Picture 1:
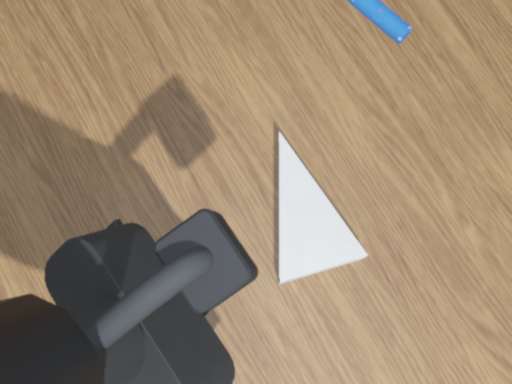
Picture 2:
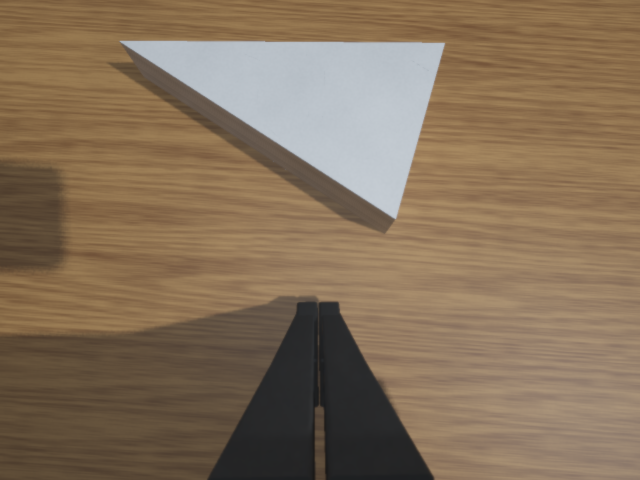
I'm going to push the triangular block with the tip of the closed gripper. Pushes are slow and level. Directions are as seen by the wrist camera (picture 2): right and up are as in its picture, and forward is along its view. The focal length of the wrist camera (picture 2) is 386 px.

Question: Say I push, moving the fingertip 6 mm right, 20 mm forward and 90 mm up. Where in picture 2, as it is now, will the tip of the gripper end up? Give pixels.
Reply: (334, 68)

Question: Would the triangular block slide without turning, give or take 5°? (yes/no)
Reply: no
